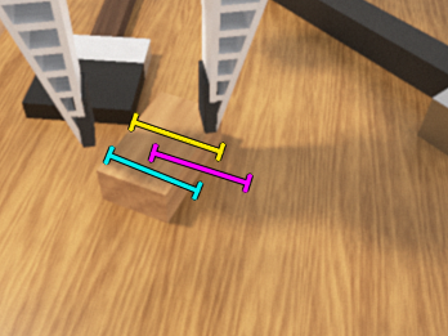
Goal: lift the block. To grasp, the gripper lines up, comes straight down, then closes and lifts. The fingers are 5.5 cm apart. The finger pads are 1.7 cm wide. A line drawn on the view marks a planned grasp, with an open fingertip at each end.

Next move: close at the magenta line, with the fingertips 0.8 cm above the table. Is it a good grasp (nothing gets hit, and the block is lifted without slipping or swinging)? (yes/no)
no
